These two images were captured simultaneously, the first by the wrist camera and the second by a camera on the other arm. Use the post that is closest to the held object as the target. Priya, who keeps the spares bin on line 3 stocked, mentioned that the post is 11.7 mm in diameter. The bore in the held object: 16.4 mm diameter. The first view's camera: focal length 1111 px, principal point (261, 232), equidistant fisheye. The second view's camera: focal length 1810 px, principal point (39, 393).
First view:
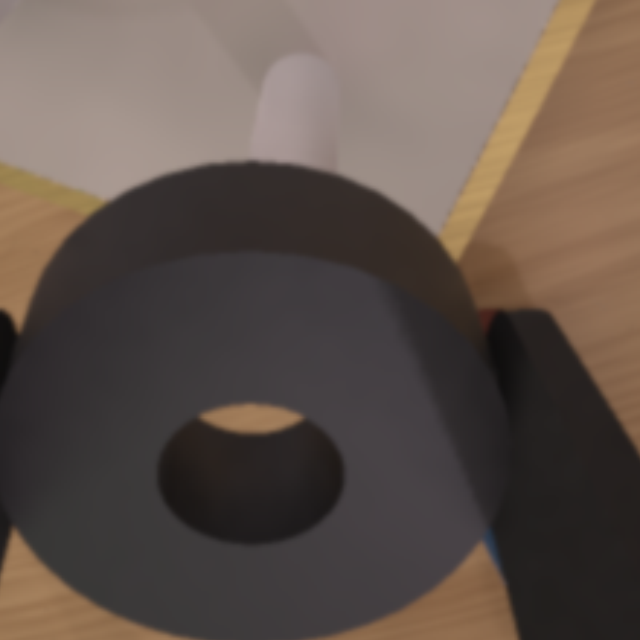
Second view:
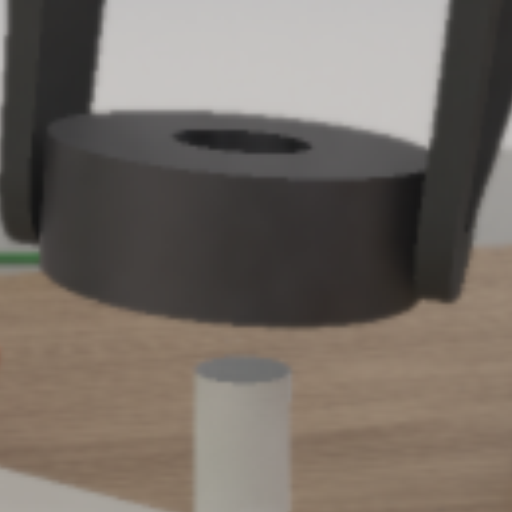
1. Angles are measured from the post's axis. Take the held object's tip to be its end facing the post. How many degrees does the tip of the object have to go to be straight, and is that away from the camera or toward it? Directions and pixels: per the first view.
2°, toward the camera
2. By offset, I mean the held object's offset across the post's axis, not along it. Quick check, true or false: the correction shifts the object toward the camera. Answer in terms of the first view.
True
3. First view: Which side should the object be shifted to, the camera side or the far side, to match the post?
The camera side, 1.3 mm.
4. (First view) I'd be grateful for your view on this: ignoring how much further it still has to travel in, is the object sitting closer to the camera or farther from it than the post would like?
farther
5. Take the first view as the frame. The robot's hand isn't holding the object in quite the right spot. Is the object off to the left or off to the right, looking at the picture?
It's off to the left.
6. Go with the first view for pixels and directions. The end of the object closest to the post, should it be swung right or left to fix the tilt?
It should be swung right.
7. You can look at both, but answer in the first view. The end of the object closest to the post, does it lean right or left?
It leans left.
